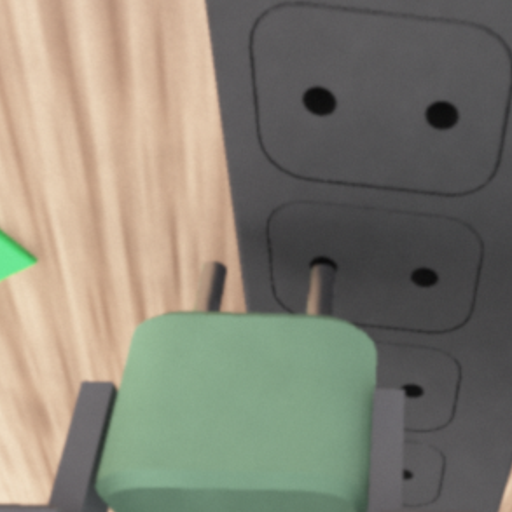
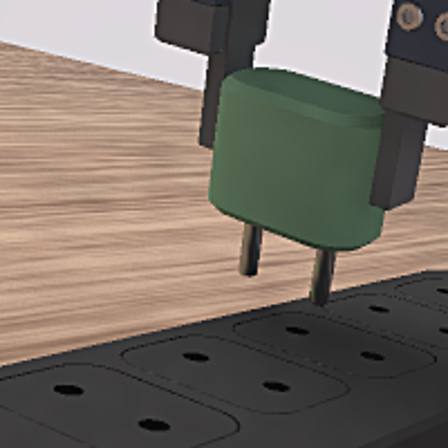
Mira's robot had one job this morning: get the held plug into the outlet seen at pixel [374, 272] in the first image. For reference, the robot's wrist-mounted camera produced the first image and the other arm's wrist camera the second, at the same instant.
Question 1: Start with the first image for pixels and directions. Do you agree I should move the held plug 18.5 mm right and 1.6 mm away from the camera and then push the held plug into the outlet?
No. Tilt the held plug's tail end 6.1° left and 7.5° toward the camera, pivoting on its tip. Then make that move, and push it straight in.
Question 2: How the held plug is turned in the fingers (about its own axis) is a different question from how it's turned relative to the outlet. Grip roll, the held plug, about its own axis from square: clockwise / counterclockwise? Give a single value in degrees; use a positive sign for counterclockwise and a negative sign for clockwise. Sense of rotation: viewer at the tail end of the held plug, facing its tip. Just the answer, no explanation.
0.0
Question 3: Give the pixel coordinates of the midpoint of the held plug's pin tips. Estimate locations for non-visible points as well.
(269, 268)
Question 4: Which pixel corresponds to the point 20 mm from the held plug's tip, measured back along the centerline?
(255, 365)
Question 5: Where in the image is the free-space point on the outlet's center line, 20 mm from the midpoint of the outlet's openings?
(360, 353)
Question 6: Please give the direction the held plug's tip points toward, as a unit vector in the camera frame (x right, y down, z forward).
[-0.01, -0.83, 0.55]
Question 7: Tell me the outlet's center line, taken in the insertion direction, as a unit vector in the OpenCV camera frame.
[0.06, -0.74, 0.67]
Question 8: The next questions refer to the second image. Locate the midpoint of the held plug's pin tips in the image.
(282, 288)
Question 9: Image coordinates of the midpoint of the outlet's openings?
(334, 343)
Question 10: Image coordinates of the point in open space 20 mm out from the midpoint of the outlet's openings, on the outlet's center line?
(350, 251)
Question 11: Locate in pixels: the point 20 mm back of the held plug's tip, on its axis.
(295, 203)
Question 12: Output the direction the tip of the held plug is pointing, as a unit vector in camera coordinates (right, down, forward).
[-0.12, 0.90, 0.42]
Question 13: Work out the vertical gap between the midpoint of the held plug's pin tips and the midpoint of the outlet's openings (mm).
6.7 mm
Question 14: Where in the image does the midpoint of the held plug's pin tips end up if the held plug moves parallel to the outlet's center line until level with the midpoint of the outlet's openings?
(277, 317)
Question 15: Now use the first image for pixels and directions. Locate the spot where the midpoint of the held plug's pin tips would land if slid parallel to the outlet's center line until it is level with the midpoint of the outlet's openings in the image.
(277, 242)
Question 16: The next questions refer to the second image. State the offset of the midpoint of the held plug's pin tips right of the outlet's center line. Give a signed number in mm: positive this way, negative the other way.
-13.0
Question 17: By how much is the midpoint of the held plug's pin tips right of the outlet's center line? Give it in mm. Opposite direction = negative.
-13.0
